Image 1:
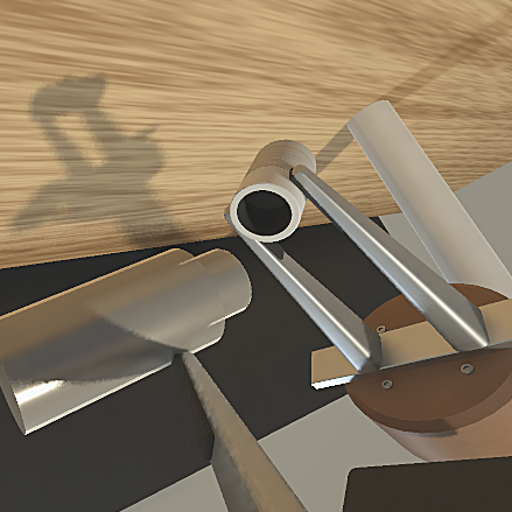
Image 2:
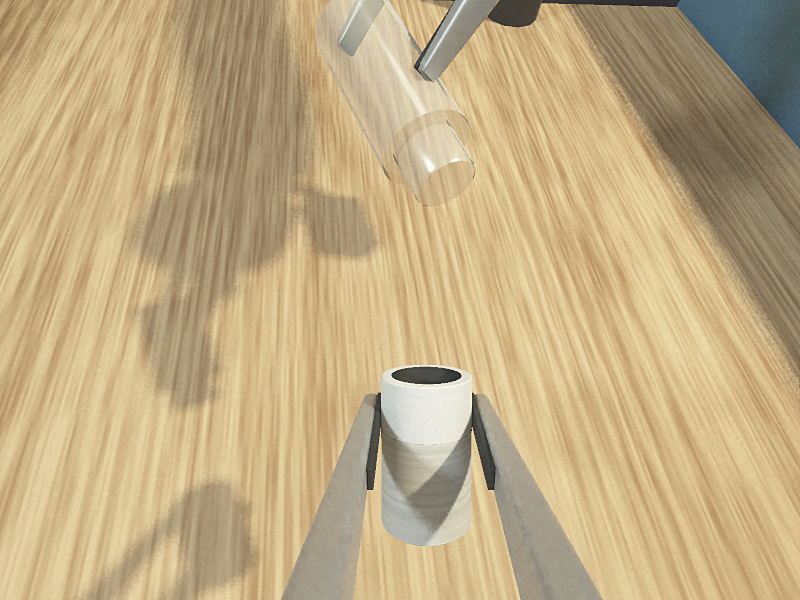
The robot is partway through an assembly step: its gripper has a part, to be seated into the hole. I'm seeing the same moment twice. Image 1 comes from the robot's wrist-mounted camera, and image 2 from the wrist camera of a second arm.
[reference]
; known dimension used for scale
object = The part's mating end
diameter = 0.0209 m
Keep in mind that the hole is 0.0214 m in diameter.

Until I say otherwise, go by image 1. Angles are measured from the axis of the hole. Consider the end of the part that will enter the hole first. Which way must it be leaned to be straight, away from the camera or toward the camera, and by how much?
Away from the camera, 9°
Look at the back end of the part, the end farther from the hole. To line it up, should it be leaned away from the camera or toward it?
Toward it
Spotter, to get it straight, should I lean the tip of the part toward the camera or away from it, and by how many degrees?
Away from the camera, 9°
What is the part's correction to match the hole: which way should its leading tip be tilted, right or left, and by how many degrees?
Left, 34 degrees
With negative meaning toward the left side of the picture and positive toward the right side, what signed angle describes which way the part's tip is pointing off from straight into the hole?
+34°
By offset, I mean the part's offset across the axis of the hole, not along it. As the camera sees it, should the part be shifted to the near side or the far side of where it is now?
the far side
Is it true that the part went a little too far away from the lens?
No
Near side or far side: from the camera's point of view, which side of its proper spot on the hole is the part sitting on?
Near side
